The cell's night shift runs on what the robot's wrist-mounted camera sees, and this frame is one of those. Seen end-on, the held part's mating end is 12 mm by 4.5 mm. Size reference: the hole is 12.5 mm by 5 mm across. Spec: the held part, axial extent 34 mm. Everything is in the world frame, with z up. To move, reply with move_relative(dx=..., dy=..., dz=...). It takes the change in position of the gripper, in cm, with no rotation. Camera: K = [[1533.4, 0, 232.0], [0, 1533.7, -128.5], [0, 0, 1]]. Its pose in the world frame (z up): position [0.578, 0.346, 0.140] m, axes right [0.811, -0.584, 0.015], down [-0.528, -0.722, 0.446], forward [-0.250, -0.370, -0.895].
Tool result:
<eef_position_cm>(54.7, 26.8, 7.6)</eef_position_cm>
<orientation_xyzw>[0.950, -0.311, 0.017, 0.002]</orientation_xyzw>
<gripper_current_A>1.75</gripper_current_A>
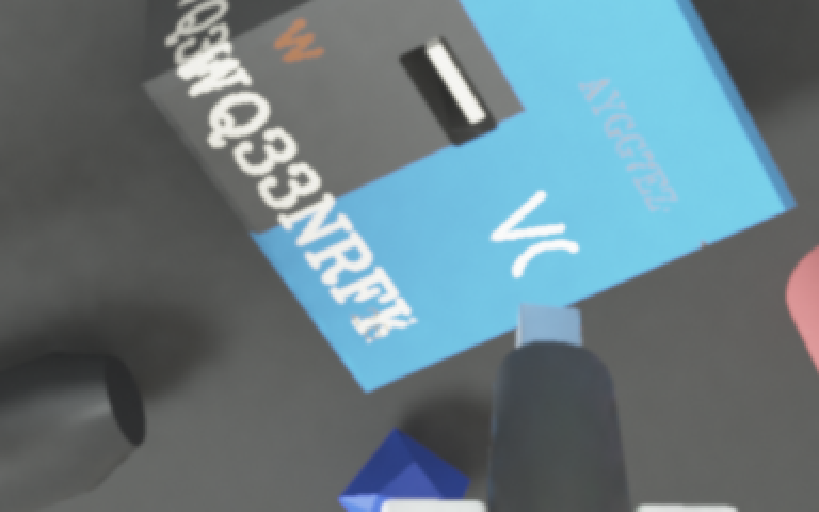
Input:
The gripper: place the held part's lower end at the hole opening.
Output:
move_relative(dx=0.0, dy=0.4, dz=-3.4)
